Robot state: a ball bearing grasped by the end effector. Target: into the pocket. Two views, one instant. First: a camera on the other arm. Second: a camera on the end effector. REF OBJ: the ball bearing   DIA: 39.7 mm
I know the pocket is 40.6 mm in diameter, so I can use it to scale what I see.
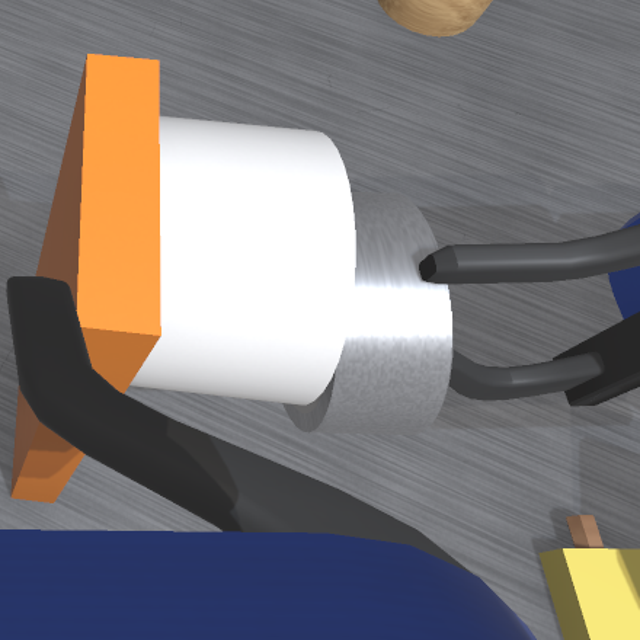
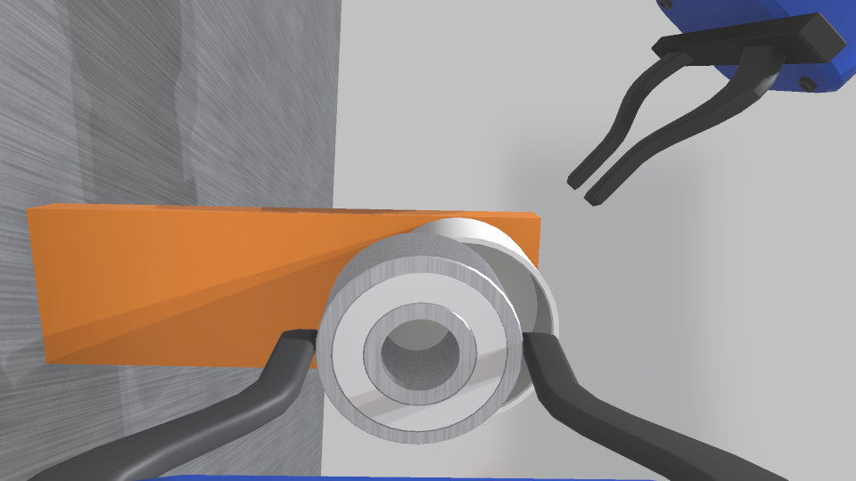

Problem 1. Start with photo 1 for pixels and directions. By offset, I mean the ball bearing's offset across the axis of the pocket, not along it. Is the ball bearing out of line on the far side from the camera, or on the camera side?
On the far side from the camera, 7.8 mm.

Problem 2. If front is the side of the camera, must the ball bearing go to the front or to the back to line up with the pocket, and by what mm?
To the front, 7.8 mm.

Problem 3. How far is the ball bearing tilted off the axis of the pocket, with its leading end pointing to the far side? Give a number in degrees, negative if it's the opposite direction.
1

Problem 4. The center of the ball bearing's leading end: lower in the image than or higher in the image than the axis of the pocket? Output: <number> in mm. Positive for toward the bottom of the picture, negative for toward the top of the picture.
7.3

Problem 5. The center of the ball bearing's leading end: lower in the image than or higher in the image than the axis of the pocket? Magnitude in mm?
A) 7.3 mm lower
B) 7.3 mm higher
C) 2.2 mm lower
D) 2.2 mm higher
A
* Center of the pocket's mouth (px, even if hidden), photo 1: (302, 265)
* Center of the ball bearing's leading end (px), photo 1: (296, 309)
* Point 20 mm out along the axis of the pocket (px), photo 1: (428, 278)
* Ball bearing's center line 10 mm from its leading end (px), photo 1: (356, 310)
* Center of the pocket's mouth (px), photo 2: (461, 332)
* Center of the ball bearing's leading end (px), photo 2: (417, 319)
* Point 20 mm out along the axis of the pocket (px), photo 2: (468, 371)
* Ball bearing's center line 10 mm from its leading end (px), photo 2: (419, 339)
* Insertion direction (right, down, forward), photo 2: [0.00, -0.20, 0.98]
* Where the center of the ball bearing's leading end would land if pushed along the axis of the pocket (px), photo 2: (417, 316)
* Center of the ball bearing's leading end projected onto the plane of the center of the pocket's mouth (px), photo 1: (284, 307)
